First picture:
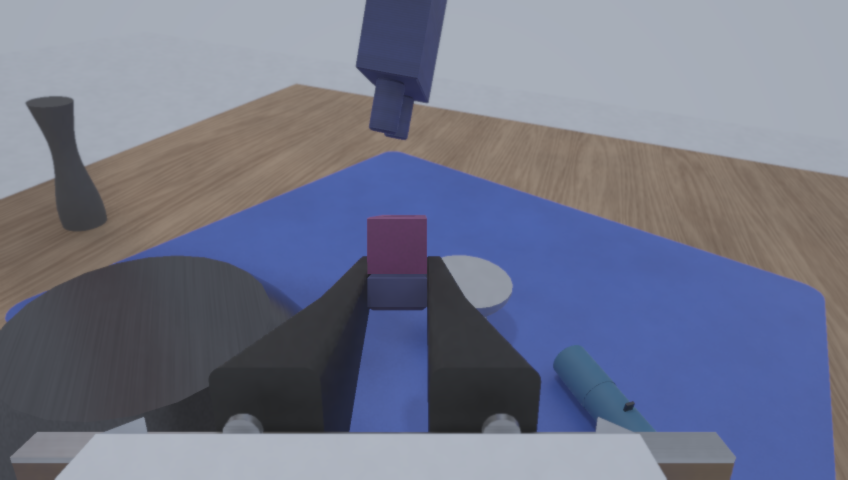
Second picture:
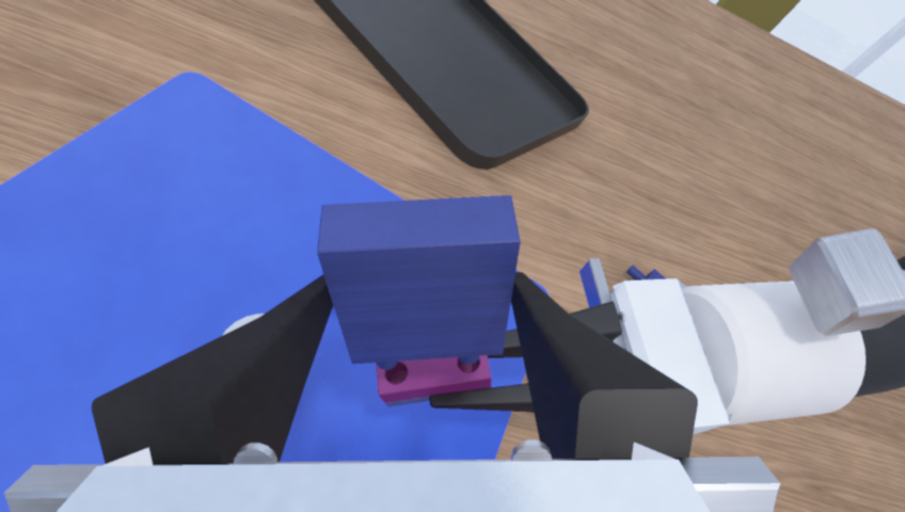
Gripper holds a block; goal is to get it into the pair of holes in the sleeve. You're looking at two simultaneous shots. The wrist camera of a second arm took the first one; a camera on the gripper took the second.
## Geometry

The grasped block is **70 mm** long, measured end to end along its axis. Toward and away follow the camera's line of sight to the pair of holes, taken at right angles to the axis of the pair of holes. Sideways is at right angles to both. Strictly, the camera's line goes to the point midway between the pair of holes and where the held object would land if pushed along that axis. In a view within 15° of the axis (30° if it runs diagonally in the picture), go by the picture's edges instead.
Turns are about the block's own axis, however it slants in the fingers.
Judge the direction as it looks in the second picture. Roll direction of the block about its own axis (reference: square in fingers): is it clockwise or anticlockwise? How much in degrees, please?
3° anticlockwise
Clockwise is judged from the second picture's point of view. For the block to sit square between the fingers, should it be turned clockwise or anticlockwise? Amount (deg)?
3° clockwise
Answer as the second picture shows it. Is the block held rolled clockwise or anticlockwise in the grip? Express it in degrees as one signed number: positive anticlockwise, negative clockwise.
3
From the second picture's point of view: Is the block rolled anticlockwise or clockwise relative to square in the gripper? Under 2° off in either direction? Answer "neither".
anticlockwise
